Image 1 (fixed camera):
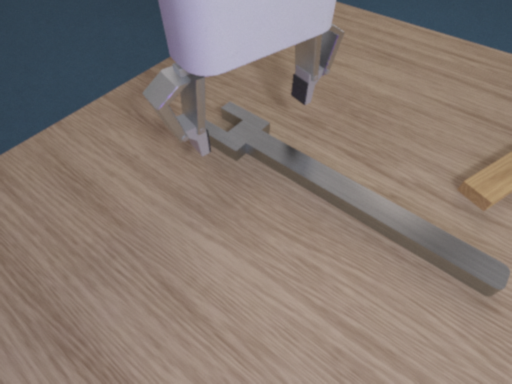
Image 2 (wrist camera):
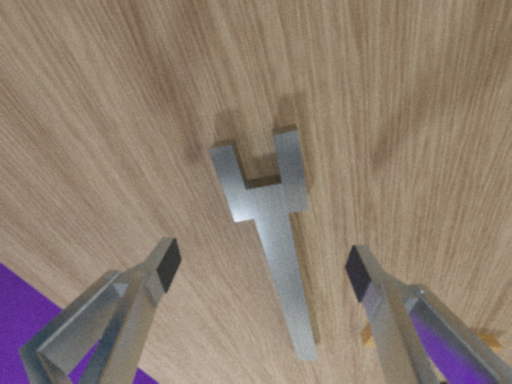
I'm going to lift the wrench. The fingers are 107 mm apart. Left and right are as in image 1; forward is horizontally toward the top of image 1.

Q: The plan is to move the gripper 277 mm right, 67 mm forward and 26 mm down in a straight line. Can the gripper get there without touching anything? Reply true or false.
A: true
